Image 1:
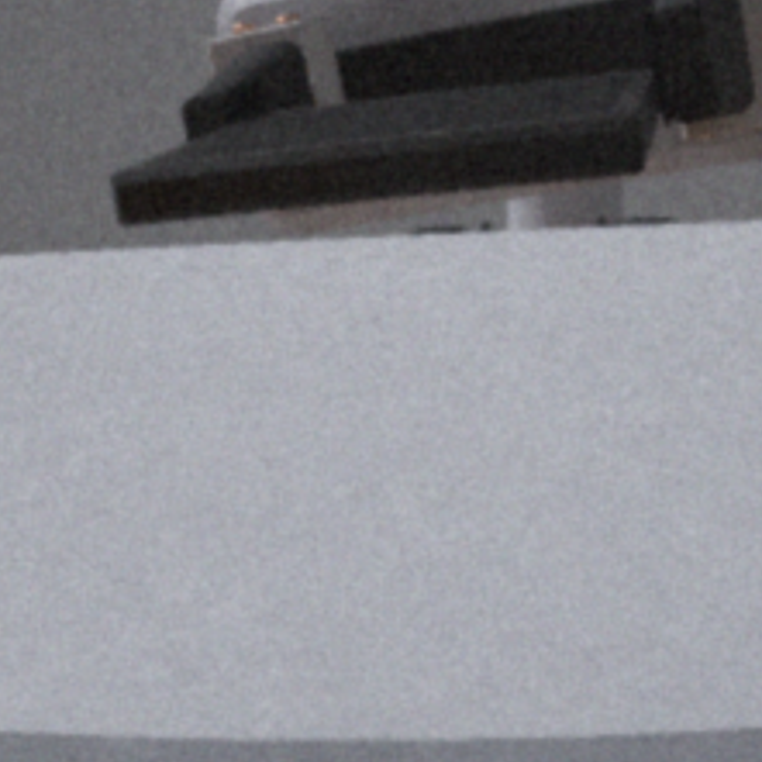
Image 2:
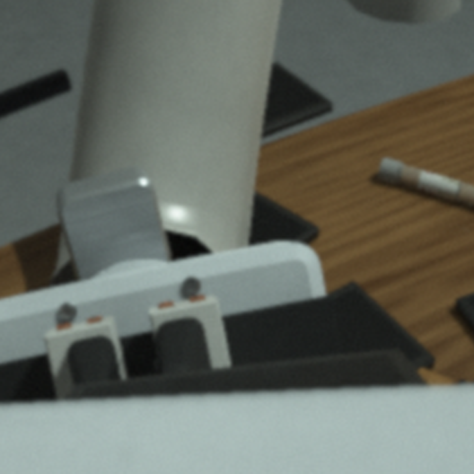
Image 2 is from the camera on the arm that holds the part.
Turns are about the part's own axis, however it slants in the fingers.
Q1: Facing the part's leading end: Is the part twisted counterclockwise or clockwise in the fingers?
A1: clockwise

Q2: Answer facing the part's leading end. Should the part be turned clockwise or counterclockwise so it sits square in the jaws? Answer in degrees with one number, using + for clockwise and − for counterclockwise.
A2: -4

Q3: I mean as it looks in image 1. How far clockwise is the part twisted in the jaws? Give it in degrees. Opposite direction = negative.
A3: 4

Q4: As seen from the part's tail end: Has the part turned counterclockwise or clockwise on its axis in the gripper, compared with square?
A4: counterclockwise
